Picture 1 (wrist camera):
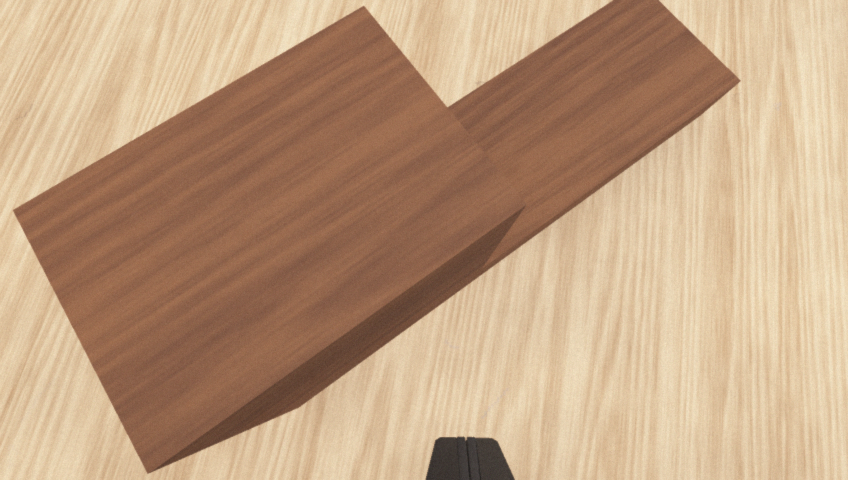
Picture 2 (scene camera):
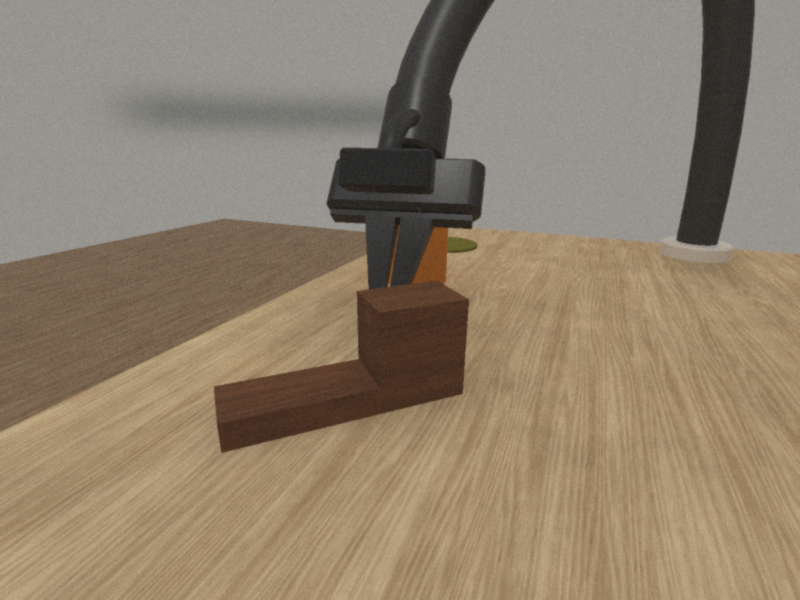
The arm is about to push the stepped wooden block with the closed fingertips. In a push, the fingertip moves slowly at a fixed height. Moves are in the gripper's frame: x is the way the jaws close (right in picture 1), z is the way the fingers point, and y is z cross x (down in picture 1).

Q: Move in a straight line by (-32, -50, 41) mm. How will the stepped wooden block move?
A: It slides, and turns clockwise by about 30° (seen from above).

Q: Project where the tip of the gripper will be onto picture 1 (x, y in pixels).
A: (340, 175)

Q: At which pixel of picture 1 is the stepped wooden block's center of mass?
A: (409, 210)
